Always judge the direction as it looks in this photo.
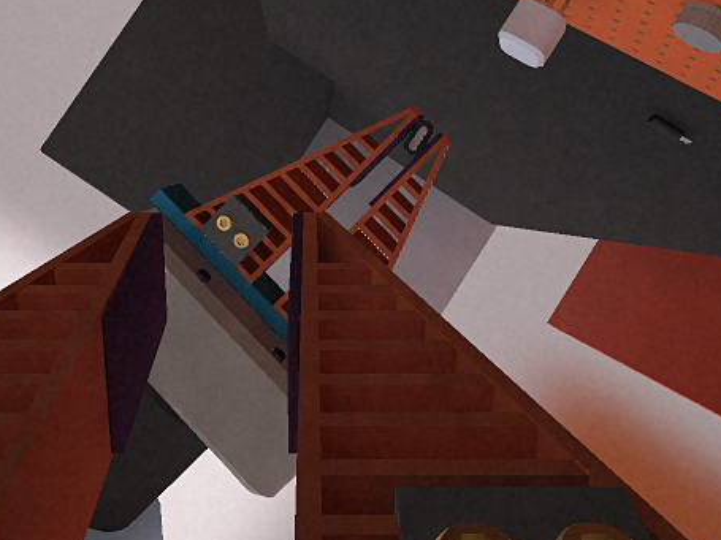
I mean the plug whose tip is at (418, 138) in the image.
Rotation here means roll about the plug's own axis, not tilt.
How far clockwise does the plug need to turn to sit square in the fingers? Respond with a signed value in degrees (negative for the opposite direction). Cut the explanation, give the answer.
+12
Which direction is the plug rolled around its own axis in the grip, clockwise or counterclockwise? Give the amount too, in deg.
12 degrees counterclockwise
